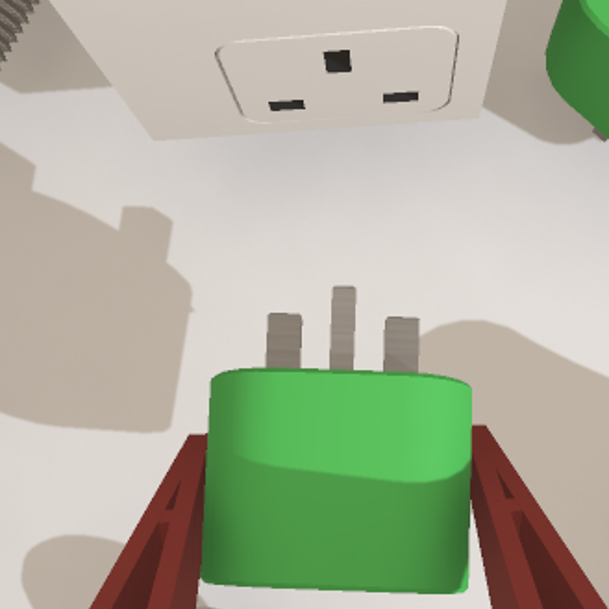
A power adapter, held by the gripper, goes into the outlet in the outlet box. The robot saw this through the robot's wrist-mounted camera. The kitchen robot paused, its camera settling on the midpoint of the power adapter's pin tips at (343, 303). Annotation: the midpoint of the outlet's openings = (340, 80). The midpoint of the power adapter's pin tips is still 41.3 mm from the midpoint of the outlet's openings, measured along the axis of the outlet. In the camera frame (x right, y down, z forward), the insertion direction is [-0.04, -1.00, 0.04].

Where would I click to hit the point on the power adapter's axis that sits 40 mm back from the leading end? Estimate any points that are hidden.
(335, 529)
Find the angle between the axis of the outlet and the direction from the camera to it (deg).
66°
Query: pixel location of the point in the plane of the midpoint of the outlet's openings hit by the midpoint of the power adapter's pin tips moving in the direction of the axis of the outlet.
(334, 75)
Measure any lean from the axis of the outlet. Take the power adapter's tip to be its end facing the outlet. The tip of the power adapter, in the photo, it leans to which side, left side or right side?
right
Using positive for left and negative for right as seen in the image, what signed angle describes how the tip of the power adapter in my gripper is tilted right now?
-4°
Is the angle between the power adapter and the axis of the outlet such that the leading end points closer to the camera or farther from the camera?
farther
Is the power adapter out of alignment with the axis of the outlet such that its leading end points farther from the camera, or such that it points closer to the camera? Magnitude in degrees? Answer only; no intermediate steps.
farther, 5°
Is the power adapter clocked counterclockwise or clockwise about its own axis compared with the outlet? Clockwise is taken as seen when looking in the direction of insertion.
clockwise
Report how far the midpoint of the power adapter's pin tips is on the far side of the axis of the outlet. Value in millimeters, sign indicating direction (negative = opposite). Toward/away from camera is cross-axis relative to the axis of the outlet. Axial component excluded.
-2
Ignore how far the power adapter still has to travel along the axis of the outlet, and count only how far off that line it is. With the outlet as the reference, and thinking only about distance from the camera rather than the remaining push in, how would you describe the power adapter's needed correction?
Further from the camera
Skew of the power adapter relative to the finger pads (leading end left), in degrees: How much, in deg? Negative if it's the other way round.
-4
